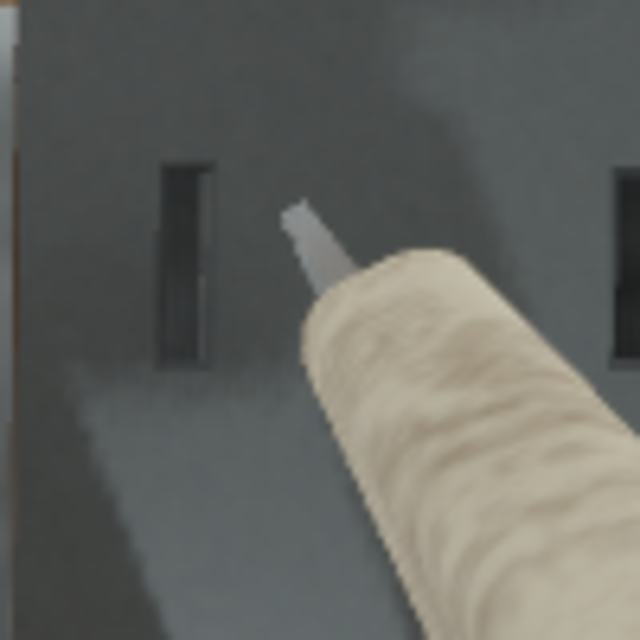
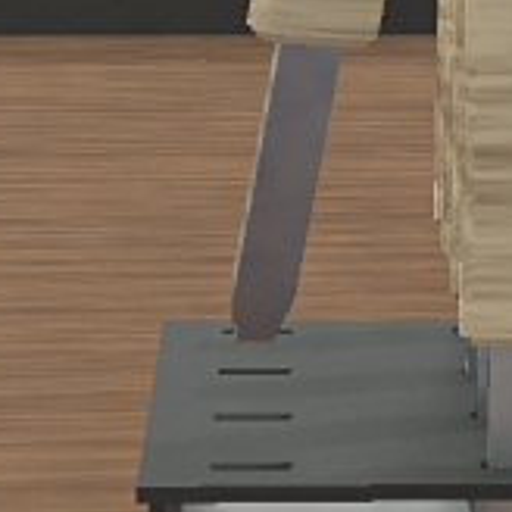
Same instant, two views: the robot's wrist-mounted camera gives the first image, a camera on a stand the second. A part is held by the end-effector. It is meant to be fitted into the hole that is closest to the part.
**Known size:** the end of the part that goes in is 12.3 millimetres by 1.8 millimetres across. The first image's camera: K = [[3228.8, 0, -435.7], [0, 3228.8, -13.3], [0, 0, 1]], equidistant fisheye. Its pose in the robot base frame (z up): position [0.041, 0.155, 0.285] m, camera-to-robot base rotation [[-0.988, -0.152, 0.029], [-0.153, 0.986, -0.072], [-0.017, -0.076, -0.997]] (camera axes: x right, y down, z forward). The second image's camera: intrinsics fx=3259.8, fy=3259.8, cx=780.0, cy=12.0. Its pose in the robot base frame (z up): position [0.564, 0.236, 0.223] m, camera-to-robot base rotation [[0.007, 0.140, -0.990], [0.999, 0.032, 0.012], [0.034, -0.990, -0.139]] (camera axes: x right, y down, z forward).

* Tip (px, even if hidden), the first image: (316, 272)
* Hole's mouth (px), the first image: (187, 268)
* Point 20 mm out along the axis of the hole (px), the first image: (241, 271)
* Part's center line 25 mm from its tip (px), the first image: (371, 350)
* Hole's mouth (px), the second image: (251, 466)
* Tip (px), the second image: (253, 340)
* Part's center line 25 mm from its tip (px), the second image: (278, 207)
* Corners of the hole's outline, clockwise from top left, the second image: (213, 464), (290, 463), (290, 468), (213, 469)
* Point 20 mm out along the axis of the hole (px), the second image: (253, 356)
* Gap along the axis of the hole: 21.8 mm
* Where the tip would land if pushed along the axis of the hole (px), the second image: (252, 459)
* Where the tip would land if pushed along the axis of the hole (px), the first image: (250, 269)
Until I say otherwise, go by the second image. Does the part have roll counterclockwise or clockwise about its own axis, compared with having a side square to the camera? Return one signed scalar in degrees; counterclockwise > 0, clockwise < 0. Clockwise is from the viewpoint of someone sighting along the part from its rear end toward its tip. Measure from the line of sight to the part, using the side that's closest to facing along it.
+29
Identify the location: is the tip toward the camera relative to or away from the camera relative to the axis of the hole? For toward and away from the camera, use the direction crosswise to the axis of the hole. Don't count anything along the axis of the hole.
Away
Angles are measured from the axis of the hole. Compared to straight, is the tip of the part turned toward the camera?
No
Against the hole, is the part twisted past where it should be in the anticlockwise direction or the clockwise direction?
anticlockwise
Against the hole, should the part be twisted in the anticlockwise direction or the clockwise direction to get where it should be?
clockwise
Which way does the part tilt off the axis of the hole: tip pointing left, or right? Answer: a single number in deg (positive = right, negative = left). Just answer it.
-9
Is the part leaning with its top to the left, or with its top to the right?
Top to the right
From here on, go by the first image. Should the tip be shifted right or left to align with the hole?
Left
